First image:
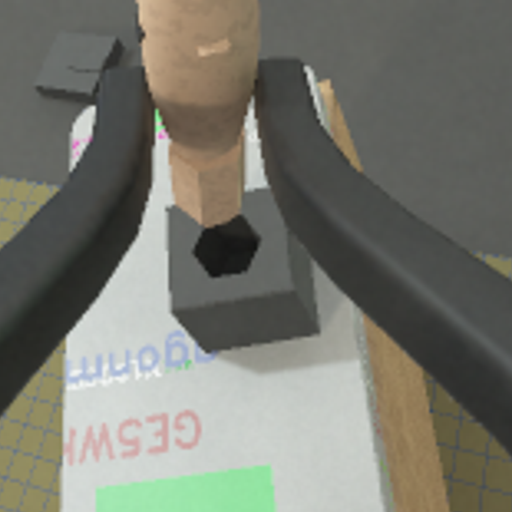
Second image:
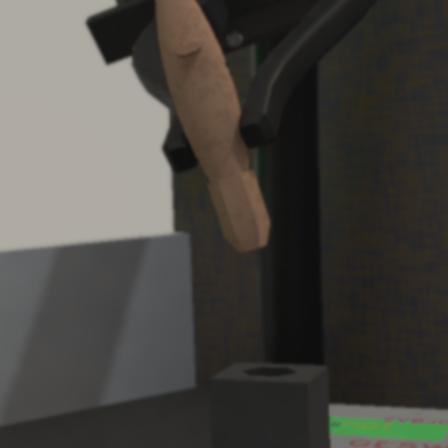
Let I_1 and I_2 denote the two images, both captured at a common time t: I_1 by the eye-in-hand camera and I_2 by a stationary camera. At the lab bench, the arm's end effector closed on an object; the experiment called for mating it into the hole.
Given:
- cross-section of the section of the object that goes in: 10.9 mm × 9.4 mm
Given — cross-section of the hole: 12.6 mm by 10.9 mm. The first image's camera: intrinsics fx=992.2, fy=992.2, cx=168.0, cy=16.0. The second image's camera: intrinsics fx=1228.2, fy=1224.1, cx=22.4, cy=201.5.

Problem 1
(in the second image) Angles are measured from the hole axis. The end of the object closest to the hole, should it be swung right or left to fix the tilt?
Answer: It should be swung left.
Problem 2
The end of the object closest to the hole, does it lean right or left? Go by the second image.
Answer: It leans right.
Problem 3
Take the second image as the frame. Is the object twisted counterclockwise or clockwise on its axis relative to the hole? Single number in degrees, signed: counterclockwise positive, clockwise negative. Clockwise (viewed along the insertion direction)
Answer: 15
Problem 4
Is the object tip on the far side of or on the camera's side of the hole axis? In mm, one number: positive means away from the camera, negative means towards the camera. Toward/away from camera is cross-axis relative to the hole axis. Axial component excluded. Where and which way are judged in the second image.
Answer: 8.7
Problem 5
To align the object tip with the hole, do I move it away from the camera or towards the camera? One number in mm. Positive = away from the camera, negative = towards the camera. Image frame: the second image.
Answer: -8.7
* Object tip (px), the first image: (211, 209)
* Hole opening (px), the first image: (226, 245)
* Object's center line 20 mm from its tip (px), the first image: (205, 127)
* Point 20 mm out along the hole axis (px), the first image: (191, 191)
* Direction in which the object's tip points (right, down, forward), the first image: [0.07, 0.68, 0.73]
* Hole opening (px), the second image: (269, 371)
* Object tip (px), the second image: (253, 248)
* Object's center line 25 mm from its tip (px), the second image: (220, 145)
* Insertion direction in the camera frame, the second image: [0.04, 1.00, 0.04]
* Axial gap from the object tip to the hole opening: 27.0 mm
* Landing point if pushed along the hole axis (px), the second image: (257, 364)
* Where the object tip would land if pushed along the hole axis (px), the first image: (258, 282)
